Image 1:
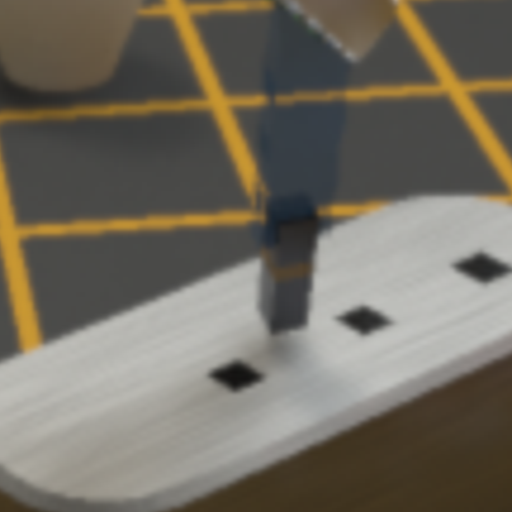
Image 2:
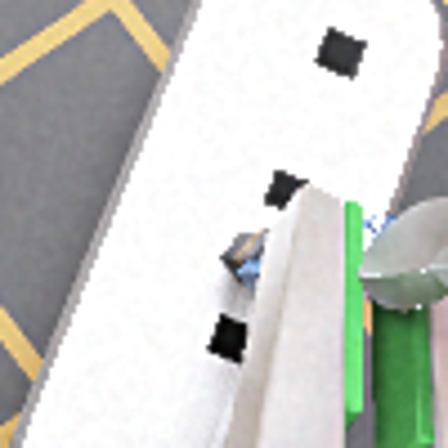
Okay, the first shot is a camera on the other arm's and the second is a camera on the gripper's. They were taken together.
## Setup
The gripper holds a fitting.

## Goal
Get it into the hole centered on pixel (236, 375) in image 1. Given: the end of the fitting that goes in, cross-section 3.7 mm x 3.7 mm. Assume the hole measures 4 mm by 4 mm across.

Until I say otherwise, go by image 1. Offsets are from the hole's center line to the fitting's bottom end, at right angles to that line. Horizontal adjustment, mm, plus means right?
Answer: -3.8 mm
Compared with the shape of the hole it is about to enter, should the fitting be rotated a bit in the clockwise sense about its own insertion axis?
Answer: No
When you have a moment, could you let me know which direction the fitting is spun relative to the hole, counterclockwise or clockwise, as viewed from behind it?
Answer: Clockwise
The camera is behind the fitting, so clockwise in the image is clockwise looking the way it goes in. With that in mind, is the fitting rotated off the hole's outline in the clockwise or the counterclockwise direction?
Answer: It's rotated off in the clockwise direction.
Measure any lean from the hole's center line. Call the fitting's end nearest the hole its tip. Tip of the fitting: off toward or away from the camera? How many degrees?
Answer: Away, 13.1°
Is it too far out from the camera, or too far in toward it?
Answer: Too far out from the camera, 6.9 mm.
